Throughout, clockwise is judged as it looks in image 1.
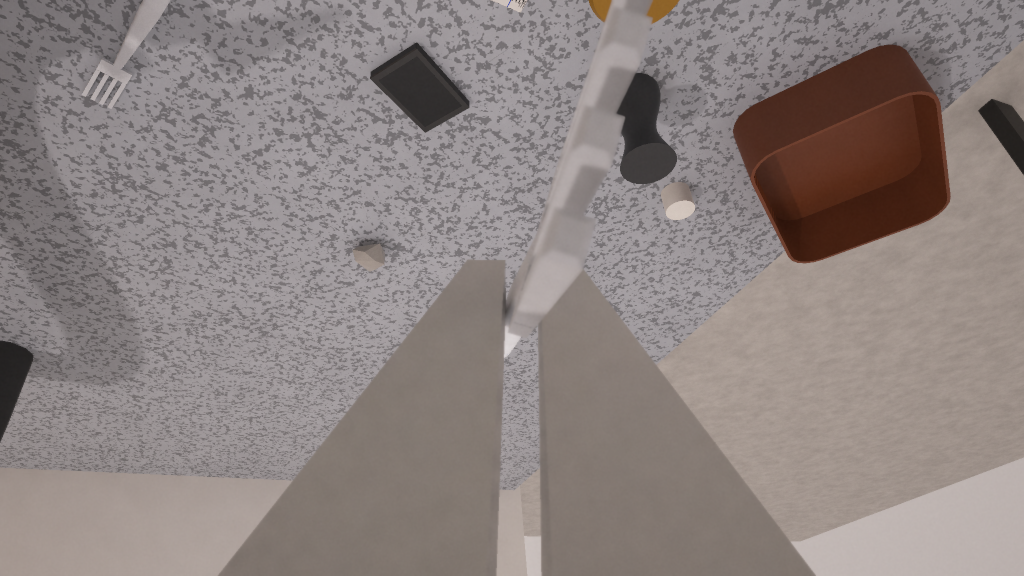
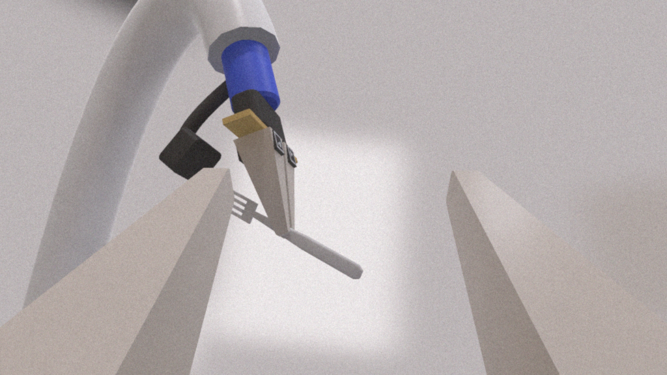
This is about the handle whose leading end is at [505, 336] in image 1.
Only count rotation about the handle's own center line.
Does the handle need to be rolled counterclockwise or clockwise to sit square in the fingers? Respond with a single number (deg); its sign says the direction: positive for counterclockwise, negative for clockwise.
16
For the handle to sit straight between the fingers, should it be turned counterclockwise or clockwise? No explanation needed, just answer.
Counterclockwise
